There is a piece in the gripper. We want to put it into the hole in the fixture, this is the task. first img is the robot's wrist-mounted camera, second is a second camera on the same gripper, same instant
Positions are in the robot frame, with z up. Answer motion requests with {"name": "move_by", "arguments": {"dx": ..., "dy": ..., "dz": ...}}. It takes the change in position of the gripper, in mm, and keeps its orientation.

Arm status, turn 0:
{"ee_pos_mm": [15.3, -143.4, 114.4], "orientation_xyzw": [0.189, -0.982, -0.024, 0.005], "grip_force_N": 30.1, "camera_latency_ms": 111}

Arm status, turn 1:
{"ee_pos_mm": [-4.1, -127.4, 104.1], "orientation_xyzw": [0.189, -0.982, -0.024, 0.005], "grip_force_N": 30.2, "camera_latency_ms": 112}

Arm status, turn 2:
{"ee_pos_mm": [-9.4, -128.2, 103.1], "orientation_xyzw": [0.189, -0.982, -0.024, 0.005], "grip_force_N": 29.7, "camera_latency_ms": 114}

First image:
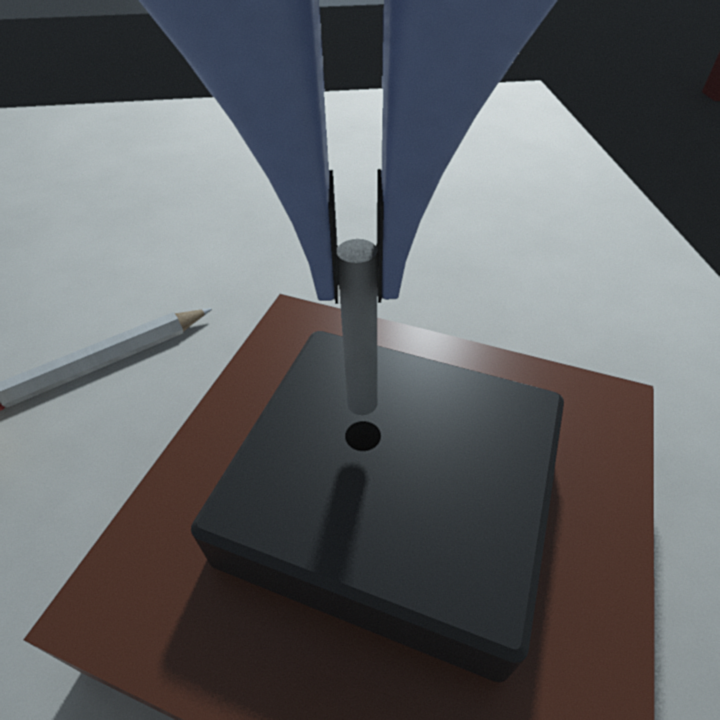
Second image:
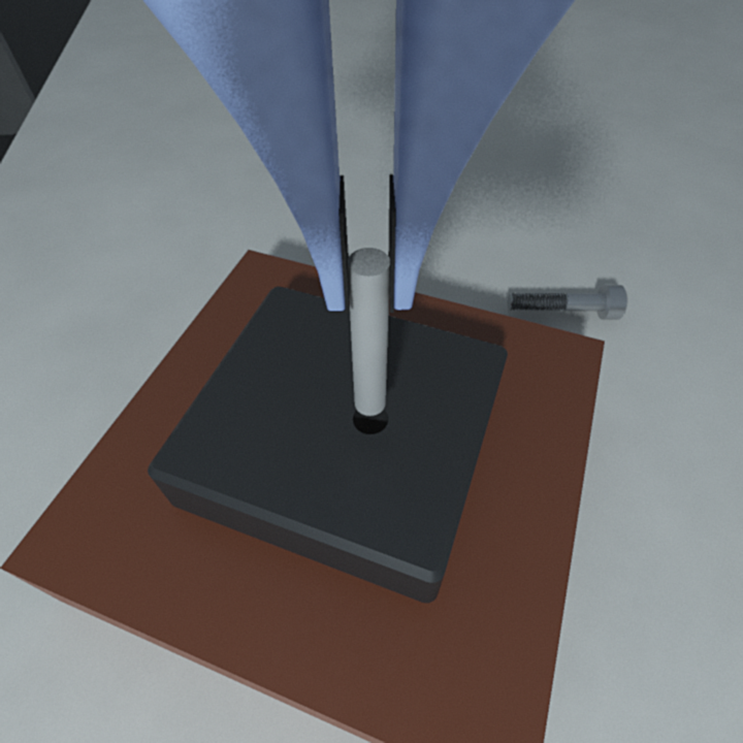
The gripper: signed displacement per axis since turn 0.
[-24.7, 15.2, -11.3]
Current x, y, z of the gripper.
[-9.4, -128.2, 103.1]
